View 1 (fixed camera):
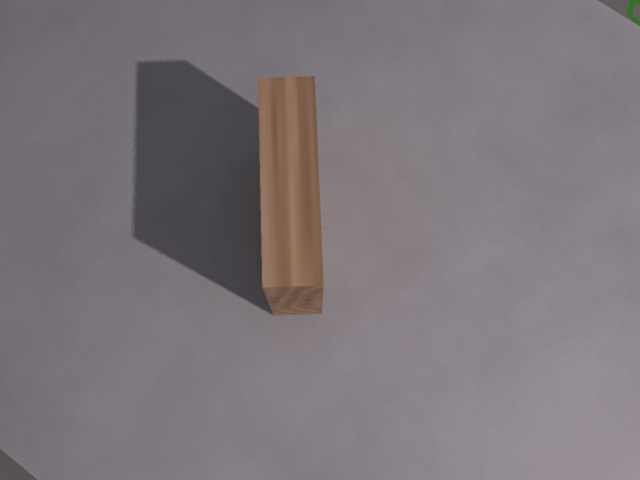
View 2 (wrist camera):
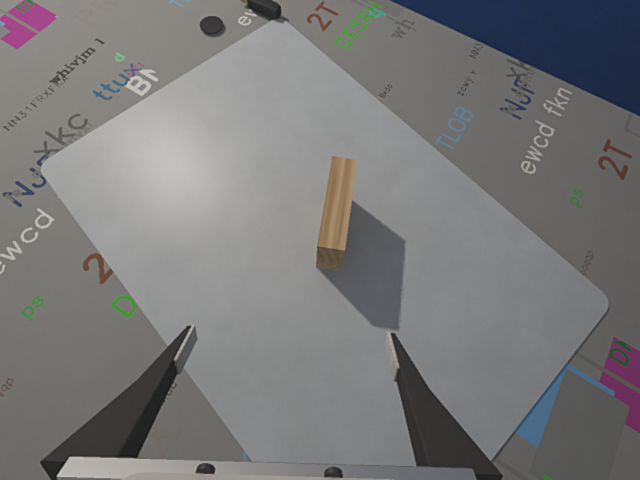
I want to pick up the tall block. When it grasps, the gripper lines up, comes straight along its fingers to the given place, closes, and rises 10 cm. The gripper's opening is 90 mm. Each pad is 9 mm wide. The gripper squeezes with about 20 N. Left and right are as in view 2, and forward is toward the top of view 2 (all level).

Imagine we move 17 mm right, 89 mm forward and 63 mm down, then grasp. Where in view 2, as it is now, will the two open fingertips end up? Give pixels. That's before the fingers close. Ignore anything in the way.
(263, 211) and (381, 216)

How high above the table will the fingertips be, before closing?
40 mm

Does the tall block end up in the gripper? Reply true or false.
true
